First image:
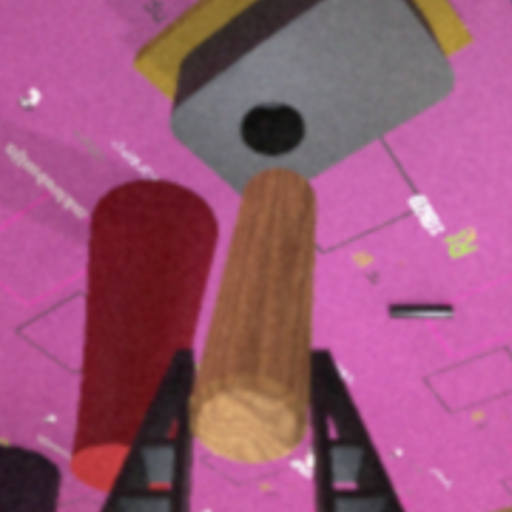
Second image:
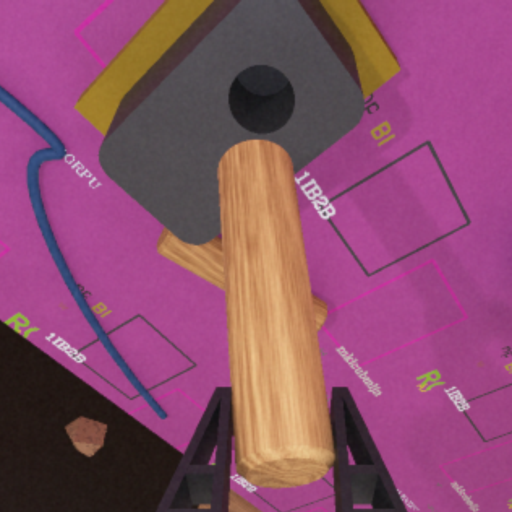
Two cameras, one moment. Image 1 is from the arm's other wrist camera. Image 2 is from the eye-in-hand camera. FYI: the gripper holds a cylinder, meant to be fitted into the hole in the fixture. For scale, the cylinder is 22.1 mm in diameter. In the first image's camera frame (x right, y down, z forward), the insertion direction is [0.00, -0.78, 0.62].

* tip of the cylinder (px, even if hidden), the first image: (279, 199)
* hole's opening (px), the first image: (272, 129)
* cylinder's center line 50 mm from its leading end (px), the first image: (266, 290)
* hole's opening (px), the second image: (261, 100)
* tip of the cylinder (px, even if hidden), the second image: (255, 166)
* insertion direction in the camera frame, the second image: [0.00, -0.74, 0.67]
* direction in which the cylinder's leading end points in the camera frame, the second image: [-0.09, -0.88, 0.47]
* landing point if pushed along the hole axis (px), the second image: (258, 107)
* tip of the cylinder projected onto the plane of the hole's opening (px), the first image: (276, 124)
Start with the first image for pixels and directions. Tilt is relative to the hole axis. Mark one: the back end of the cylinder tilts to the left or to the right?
left
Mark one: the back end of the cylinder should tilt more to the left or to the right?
right
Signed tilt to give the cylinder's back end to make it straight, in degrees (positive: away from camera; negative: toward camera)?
+14°
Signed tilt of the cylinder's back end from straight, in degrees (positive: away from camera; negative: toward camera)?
-14°
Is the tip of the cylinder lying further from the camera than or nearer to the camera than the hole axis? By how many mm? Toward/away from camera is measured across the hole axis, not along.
nearer, 2.1 mm
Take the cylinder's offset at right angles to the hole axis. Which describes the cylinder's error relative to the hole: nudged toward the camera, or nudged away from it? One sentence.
It's nudged toward the camera.
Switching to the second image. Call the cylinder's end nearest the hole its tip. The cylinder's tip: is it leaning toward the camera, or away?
toward
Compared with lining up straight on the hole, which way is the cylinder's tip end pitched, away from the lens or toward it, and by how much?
Toward the lens, 13°
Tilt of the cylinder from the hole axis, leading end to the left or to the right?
left
